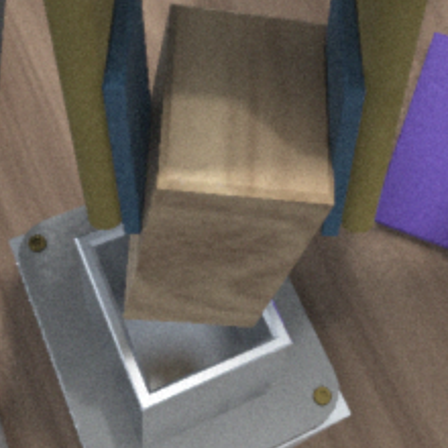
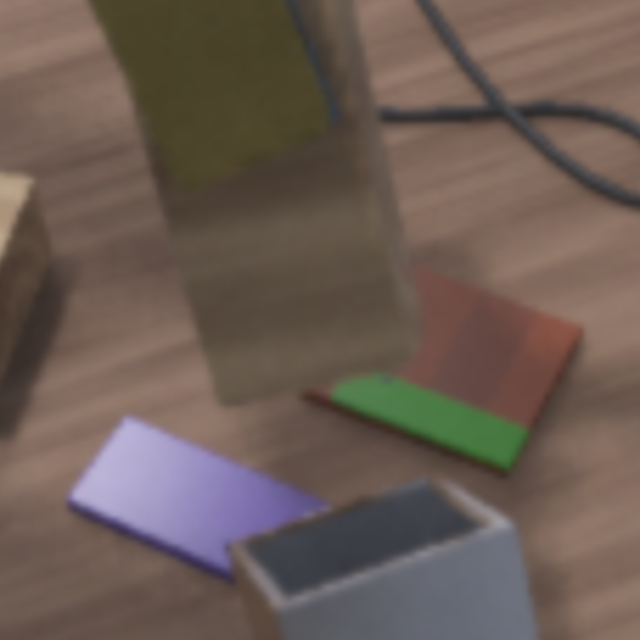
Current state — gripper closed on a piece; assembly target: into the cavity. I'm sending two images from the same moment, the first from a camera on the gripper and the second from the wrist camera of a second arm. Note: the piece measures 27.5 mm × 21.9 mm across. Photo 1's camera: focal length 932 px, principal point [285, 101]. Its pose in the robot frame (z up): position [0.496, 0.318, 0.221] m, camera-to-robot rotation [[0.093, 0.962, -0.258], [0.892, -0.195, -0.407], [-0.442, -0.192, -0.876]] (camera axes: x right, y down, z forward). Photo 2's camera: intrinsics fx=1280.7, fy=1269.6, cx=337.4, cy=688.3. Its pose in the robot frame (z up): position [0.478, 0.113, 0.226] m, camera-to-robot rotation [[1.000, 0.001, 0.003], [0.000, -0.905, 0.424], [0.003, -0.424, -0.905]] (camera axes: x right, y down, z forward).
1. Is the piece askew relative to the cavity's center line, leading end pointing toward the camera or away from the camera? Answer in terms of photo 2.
toward
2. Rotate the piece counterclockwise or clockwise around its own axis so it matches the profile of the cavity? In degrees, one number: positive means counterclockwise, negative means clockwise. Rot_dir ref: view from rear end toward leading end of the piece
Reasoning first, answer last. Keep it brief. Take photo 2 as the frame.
Across its leading end, its midline runs from [242, 392] to [414, 354]
Matched to the cavity, that would run from [243, 399] to [409, 348]
So it's rolled about 26° clockwise
=> 26
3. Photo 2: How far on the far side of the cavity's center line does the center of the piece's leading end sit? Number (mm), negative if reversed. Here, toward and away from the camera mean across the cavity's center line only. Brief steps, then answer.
Photo 2: leading end at [327, 373], cavity at [361, 533]
Photo 1: leading end at [192, 248], cavity at [182, 289]
Let g be the gap along the axis, d the offset away from photo 2's camera, and s the offset to the right in photo 2
s ≈ 0.8 mm
In photo 2 it looks 23.5 mm out along the axis: 0.93 g + 0.37 d = 23.5
In photo 1 it looks 0.7 mm across the axis (right is positive): 0.96 d + 0.27 s = 0.7
Solving: g = 25.1 mm, d = 0.5 mm
=> 0.5
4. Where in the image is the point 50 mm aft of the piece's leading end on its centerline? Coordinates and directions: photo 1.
[246, 107]
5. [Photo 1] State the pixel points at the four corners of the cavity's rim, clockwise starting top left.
[93, 244], [210, 200], [273, 335], [151, 389]
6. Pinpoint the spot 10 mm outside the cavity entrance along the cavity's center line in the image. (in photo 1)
[184, 272]
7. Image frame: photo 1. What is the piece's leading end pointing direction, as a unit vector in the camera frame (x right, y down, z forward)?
[-0.22, 0.50, 0.84]
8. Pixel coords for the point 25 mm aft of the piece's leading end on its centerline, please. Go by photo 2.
[282, 193]
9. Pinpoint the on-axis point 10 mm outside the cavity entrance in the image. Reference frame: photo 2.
[346, 473]
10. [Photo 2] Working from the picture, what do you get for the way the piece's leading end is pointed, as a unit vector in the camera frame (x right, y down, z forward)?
[0.24, 0.89, 0.39]
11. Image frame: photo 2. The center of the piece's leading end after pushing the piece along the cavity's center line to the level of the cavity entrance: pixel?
[366, 531]
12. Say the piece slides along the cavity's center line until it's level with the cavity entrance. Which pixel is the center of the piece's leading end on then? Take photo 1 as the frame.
[185, 293]
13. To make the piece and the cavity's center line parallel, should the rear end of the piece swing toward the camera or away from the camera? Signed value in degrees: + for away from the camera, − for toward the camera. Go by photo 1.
-1
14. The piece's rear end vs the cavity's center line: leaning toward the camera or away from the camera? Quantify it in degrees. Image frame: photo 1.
away, 1 degree
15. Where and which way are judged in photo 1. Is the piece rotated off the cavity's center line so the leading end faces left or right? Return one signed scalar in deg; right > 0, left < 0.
-5
